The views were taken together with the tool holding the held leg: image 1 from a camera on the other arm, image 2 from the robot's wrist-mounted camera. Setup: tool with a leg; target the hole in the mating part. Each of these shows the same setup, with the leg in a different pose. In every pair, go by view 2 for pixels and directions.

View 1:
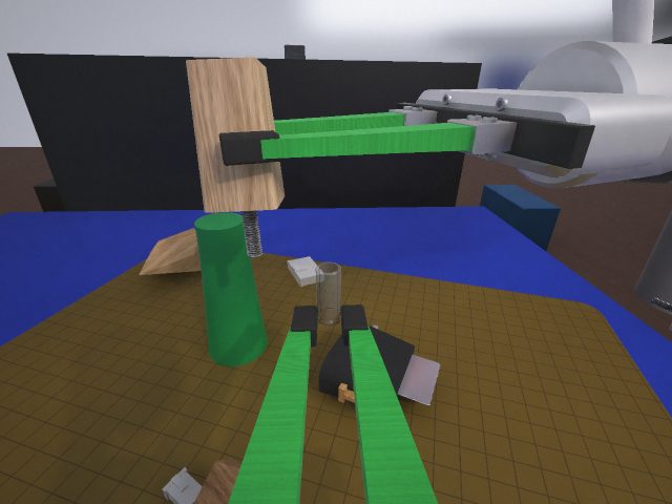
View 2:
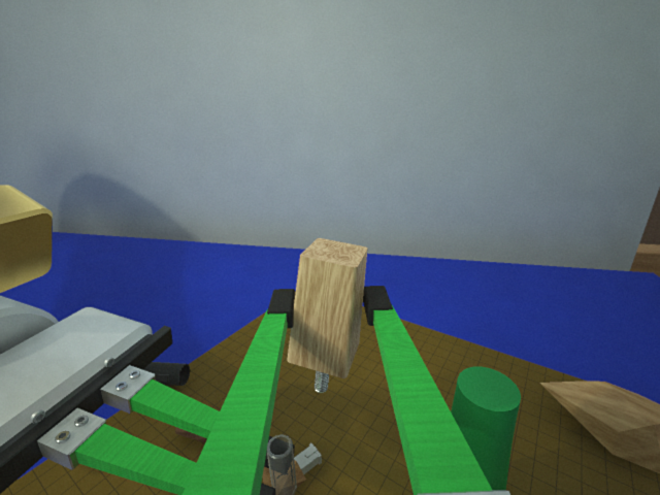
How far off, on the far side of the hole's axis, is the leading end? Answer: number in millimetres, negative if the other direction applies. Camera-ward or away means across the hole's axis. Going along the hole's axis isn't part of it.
23.3

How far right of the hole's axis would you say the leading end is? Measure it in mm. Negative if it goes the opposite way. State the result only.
18.8

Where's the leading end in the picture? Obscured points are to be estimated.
[320, 388]

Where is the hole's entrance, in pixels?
[279, 445]

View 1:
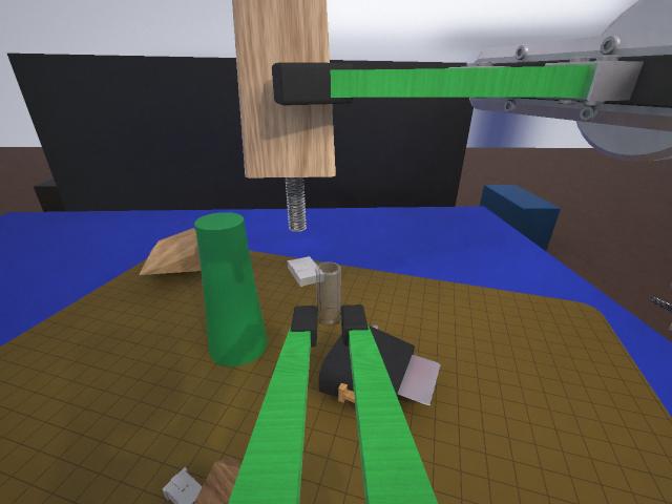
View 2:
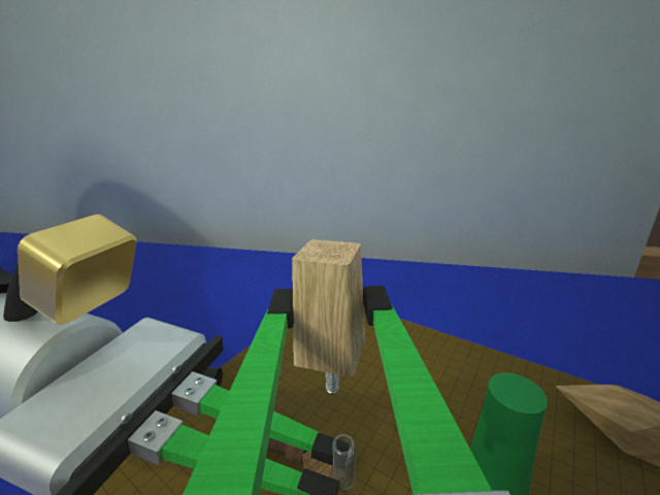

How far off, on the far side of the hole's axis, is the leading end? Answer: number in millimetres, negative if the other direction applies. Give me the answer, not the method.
12.0

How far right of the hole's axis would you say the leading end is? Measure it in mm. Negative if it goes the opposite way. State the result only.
-4.4

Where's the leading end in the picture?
[332, 388]

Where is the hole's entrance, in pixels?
[343, 443]

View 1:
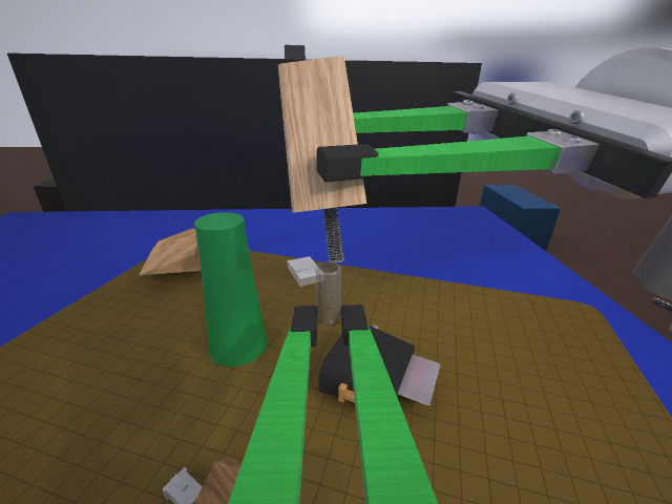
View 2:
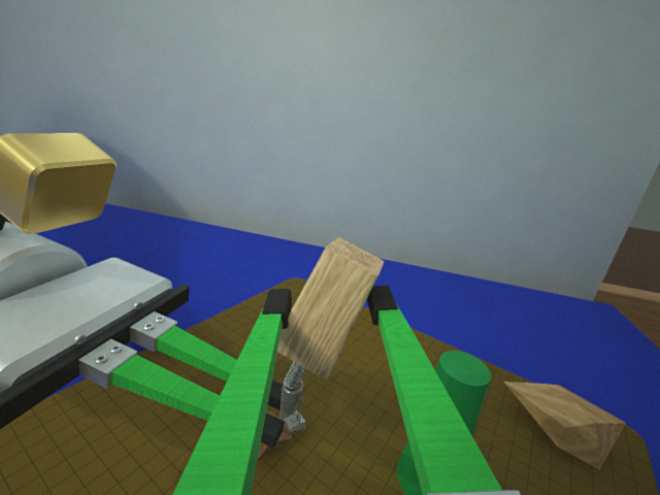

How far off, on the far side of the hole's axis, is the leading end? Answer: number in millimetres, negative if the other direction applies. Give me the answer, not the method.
-2.7

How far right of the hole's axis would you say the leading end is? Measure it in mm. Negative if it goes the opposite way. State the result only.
-1.6

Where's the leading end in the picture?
[289, 383]

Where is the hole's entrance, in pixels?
[293, 384]
